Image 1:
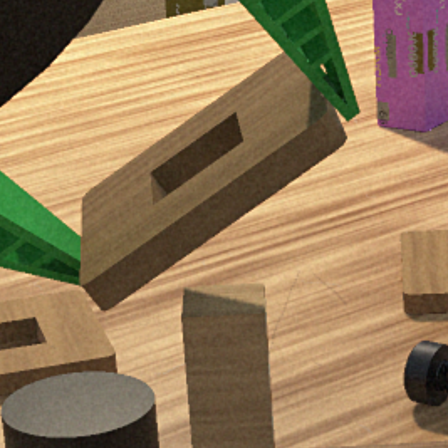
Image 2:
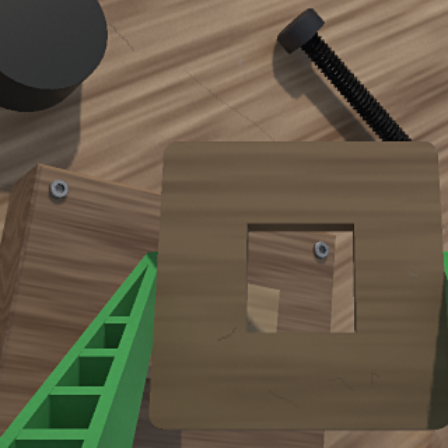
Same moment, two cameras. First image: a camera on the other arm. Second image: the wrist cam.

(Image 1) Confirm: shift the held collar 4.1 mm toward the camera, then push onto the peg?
No. Swing the held collar's tail end 32 degrees right, pivoting on its leading end. Roll it 5 degrees clockwise, as seen from its tail end. Then make that move, and push it straight on.
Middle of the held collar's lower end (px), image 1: (215, 183)
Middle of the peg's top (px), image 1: (223, 299)
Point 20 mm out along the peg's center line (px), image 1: (215, 192)
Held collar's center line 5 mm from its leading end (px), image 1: (198, 161)
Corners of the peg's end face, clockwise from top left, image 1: (184, 287), (264, 282), (264, 313), (181, 317)
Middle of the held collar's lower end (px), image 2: (300, 283)
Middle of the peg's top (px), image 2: (244, 320)
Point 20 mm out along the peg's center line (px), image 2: (298, 306)
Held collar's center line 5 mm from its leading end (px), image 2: (300, 278)
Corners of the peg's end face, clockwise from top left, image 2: (215, 277), (279, 290), (273, 364), (207, 353)
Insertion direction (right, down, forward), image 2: [-0.53, 0.30, 0.80]
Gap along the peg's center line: 20.2 mm
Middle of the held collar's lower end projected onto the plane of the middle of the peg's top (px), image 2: (246, 299)
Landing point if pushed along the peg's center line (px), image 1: (223, 291)

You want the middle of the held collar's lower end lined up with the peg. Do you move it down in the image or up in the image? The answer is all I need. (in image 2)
Down
